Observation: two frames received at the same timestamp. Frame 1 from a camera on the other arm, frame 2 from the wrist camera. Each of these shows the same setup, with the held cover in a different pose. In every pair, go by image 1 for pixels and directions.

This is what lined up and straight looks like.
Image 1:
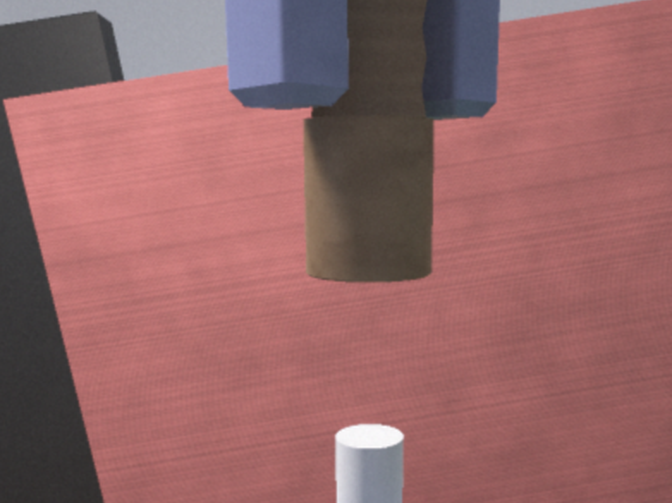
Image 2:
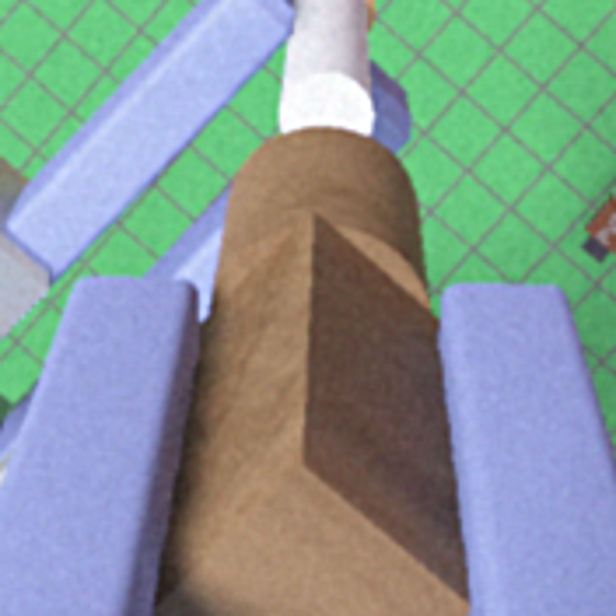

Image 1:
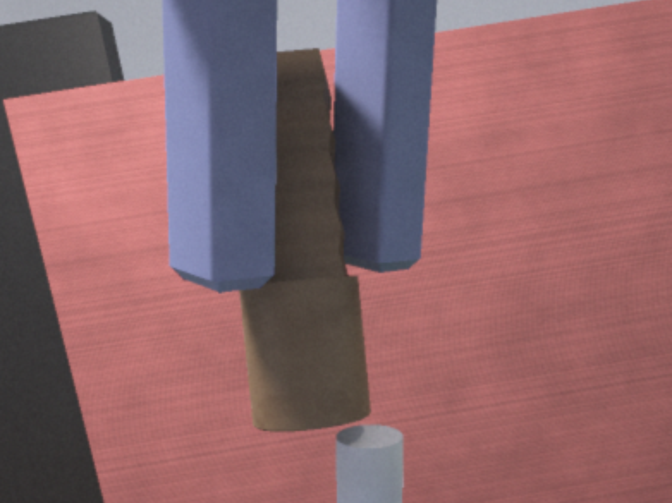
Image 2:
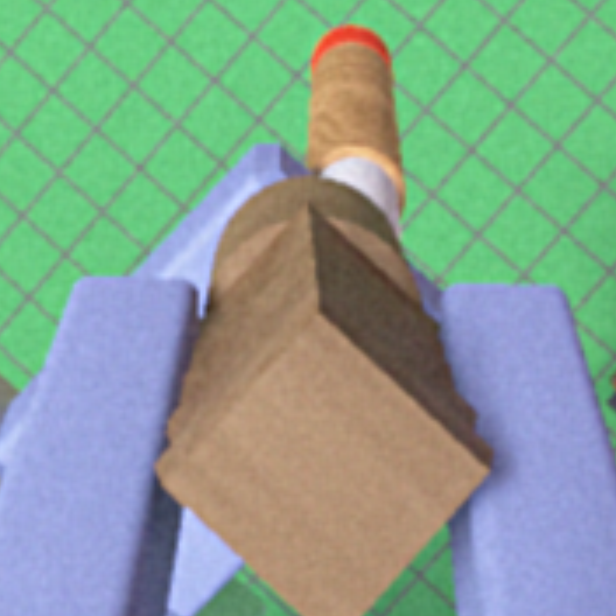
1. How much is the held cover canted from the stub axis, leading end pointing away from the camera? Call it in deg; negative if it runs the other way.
-10
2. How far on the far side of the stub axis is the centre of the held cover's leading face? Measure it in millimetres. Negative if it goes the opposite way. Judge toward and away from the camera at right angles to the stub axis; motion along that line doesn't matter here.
+2.7
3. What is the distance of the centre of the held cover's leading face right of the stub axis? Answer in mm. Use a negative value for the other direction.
-8.1
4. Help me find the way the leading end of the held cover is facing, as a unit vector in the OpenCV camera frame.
[0.09, 0.99, 0.05]
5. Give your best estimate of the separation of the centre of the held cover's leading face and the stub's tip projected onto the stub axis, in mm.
1.7

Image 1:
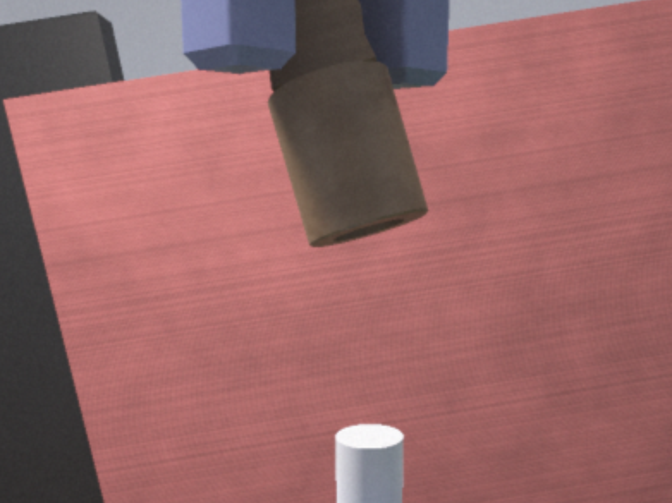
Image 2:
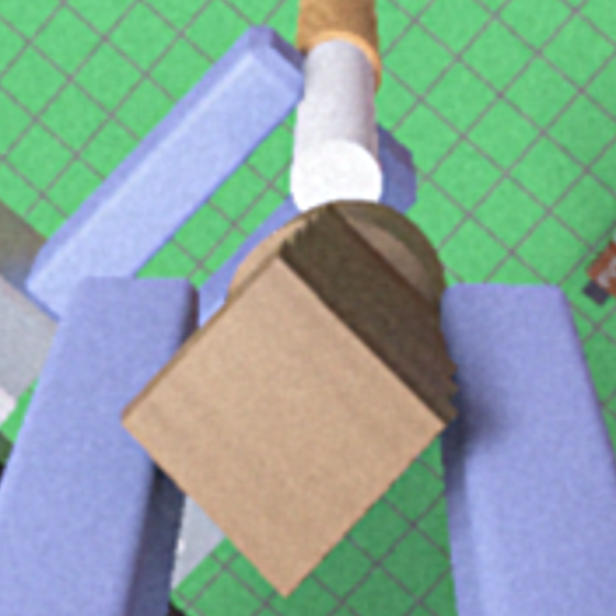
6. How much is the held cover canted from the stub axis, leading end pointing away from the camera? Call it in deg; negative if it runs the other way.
-11
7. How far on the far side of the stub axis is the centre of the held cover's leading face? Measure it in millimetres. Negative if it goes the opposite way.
+2.2
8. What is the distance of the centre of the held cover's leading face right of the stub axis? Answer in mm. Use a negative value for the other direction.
+0.1
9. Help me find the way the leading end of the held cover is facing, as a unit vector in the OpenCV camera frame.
[0.28, 0.96, 0.03]
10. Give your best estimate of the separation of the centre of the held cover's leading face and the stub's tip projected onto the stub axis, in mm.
29.2

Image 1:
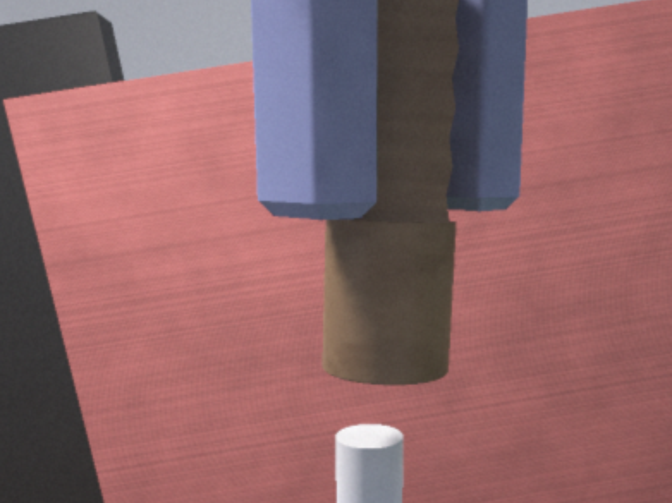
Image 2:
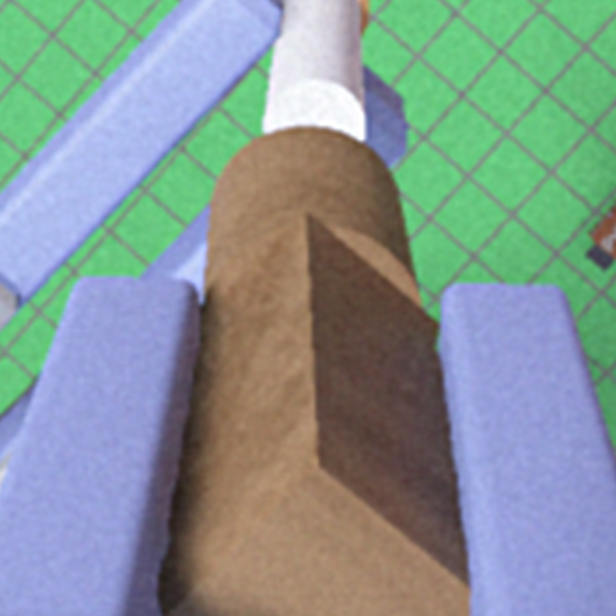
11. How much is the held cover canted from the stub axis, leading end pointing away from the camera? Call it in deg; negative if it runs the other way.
-2
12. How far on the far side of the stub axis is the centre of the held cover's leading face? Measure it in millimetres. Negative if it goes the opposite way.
-3.1
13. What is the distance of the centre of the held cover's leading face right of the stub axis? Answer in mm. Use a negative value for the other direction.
+2.2
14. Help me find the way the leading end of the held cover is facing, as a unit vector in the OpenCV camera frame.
[-0.04, 0.98, 0.18]
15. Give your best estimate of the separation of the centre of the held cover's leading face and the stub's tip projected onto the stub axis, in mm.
10.7

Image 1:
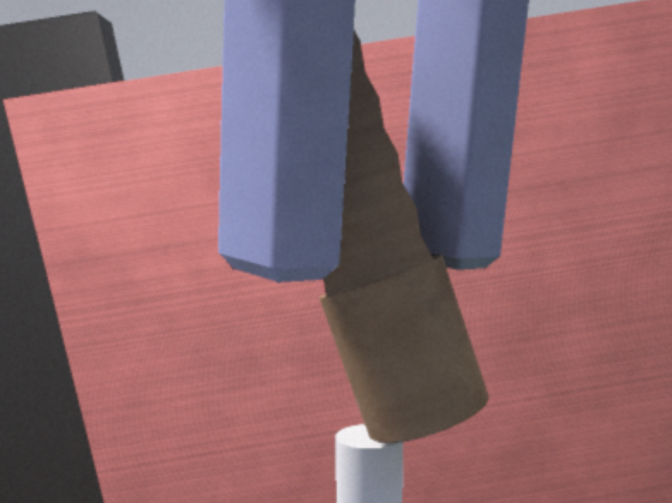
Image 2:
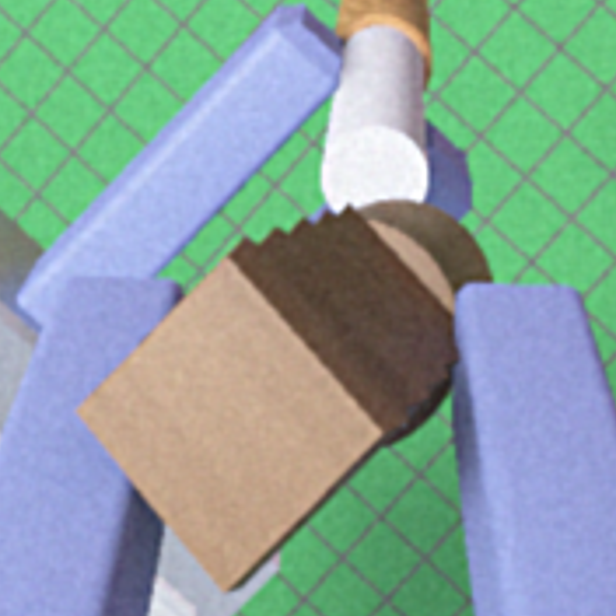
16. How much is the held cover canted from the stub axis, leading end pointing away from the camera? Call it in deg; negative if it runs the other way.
-4
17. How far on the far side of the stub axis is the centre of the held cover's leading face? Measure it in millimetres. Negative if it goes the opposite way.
-4.8
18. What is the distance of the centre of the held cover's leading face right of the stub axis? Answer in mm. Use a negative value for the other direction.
+8.3
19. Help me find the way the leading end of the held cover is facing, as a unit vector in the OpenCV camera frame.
[0.33, 0.94, 0.13]
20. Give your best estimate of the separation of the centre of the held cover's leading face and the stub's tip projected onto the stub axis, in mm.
4.6
